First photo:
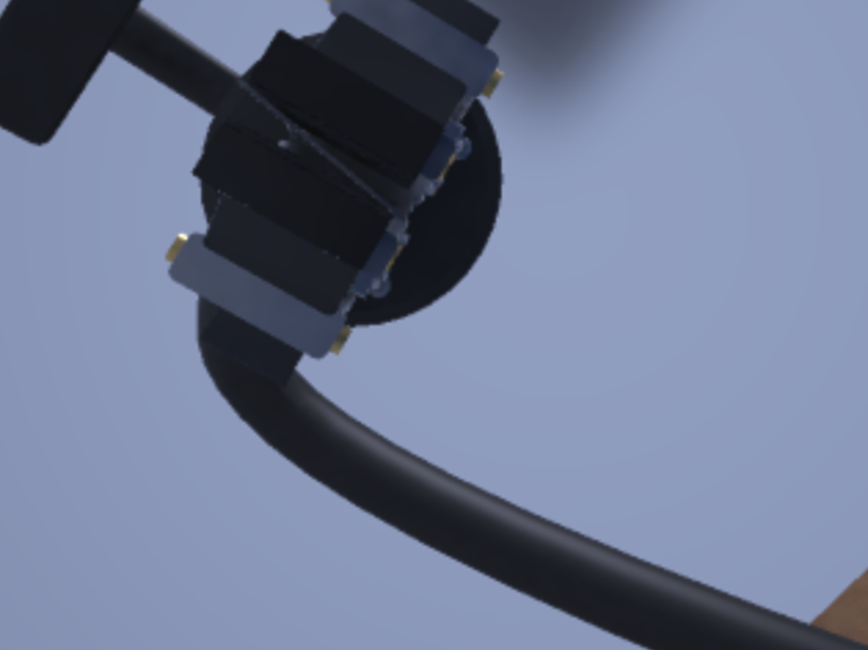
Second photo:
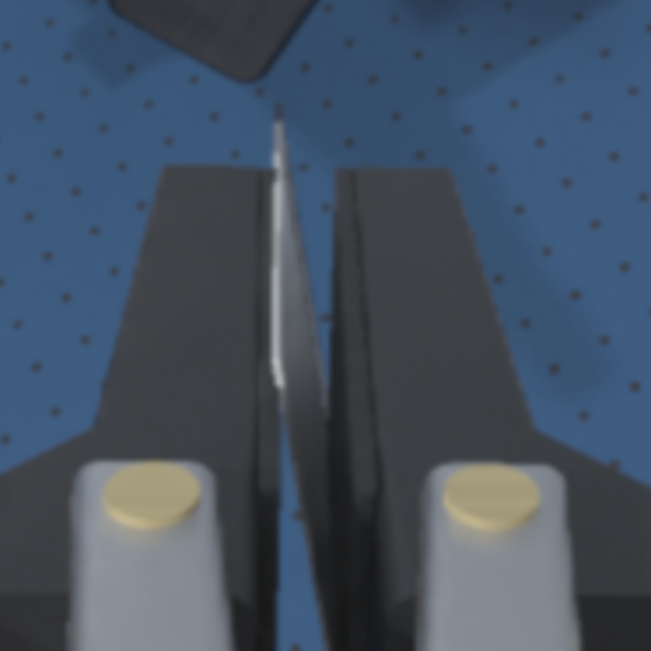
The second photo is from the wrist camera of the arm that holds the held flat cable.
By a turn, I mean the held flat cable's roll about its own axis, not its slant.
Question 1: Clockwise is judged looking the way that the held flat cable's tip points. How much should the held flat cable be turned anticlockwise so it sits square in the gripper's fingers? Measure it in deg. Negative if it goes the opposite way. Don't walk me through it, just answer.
-10
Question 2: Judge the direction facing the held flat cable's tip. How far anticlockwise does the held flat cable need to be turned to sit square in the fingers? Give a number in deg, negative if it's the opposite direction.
10
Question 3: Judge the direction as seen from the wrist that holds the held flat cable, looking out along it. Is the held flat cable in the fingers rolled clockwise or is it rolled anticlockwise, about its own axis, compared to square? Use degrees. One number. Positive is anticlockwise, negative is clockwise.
10
